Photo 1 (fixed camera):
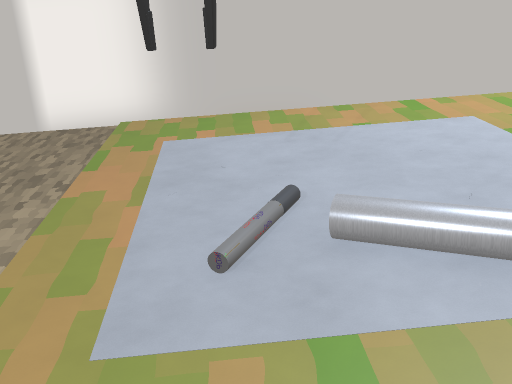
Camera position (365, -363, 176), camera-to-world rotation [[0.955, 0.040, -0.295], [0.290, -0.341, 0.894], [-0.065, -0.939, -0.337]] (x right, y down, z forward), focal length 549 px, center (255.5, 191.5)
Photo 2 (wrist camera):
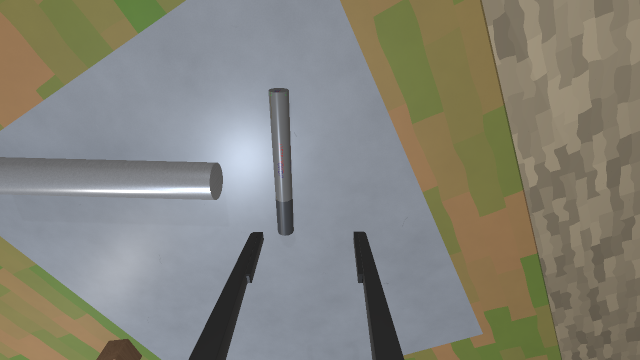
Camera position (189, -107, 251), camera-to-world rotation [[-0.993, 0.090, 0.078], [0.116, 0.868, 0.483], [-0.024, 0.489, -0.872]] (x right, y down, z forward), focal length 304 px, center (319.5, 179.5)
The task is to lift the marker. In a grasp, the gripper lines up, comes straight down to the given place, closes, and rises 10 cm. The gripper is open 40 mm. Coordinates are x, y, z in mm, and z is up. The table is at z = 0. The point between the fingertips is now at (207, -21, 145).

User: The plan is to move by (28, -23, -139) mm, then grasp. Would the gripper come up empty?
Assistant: No.
